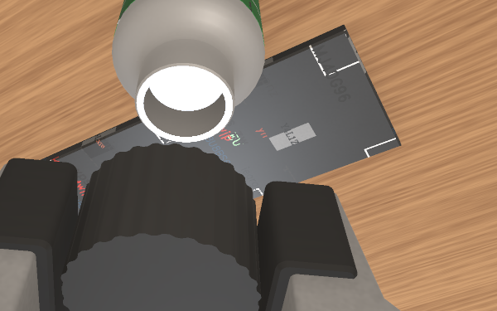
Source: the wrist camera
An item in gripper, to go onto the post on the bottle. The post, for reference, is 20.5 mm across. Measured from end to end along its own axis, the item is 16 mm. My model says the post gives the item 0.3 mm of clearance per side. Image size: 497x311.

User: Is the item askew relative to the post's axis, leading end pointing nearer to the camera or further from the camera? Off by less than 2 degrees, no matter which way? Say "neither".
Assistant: neither

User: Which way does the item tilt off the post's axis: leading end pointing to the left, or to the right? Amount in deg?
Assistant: Right, 1 degree

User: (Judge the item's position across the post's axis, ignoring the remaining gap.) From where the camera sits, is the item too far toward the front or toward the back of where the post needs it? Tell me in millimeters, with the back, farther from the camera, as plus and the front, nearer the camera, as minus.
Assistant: -4.9 mm
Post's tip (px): (184, 105)
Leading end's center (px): (169, 207)
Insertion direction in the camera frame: [0.04, -0.59, 0.81]
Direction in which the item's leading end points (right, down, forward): [0.05, -0.58, 0.81]
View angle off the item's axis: 48 degrees

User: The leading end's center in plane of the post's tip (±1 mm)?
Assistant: No
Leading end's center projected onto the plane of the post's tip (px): (180, 85)
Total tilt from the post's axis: 1 degree
